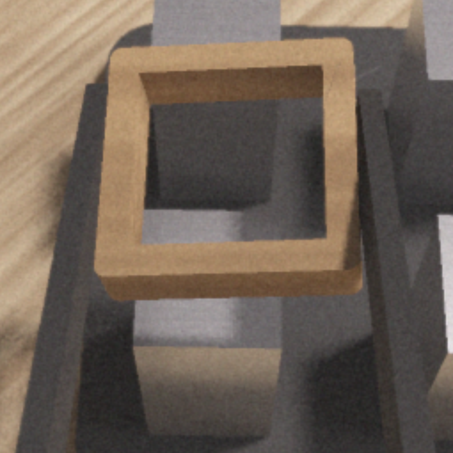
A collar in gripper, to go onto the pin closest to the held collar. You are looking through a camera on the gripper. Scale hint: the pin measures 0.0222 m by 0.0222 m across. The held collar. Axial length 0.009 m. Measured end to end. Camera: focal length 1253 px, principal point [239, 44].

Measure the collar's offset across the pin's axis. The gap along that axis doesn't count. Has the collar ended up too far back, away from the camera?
Yes
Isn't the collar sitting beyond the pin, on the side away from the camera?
Yes
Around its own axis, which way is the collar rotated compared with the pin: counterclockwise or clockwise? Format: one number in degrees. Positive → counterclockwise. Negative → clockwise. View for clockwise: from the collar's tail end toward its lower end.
0
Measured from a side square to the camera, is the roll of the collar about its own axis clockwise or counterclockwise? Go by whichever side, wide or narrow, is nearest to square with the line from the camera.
clockwise
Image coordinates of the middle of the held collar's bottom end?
[235, 181]
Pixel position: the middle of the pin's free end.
[209, 277]
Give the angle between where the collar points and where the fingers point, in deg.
65°
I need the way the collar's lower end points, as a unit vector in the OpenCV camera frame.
[0.11, 0.52, 0.85]
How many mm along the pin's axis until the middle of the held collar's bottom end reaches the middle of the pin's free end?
19 mm
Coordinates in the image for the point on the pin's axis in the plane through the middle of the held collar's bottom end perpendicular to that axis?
[208, 226]
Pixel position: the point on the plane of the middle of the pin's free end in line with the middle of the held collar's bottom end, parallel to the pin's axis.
[234, 234]
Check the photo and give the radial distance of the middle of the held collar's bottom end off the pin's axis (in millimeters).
8 mm
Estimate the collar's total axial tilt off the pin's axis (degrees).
7°
